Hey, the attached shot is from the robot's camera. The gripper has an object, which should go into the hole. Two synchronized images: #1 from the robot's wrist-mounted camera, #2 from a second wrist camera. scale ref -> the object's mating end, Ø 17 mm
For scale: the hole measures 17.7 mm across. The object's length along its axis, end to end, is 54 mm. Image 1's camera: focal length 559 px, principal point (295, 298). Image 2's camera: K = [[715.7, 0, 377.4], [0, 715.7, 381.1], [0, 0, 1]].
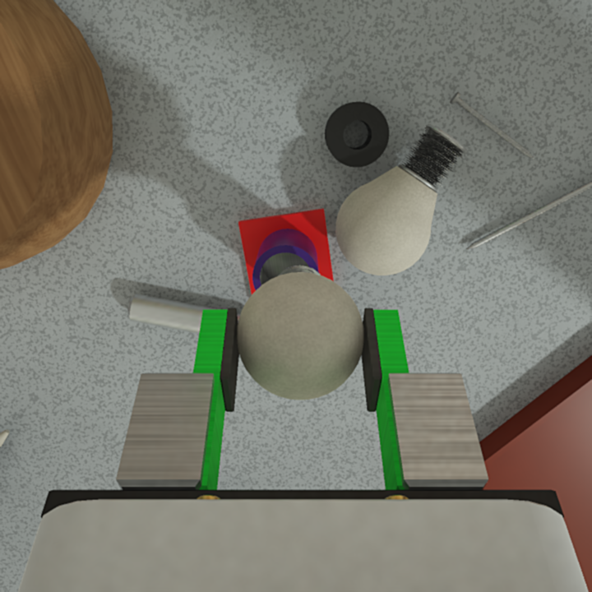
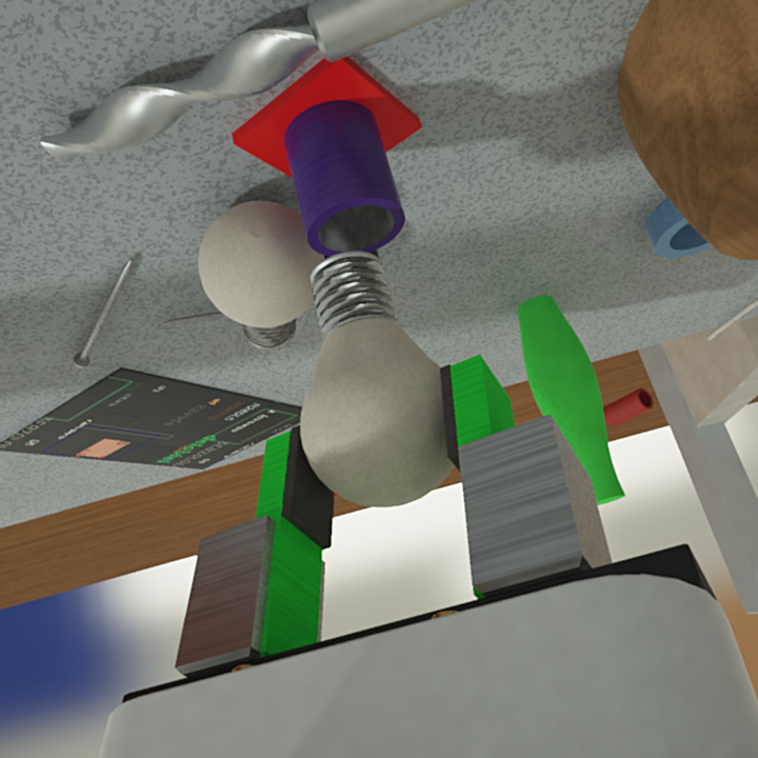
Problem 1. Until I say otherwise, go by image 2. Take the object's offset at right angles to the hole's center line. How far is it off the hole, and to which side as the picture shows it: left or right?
5 mm to the left

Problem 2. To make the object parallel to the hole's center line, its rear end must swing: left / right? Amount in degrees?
right, 1 degree

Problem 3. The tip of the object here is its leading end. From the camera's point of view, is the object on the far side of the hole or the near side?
The far side

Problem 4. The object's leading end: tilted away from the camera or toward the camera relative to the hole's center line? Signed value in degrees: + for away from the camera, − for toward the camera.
+1
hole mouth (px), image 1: (285, 277)
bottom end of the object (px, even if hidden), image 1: (299, 288)
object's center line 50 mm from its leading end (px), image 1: (300, 357)
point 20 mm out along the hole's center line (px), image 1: (284, 296)
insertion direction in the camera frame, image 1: [0.01, -0.32, 0.95]
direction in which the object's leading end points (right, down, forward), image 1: [0.00, -0.35, 0.94]
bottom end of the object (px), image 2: (346, 270)
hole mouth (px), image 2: (356, 229)
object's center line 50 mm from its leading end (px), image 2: (396, 485)
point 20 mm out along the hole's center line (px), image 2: (377, 306)
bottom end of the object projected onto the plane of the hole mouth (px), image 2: (337, 236)
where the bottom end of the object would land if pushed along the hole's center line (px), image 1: (299, 280)
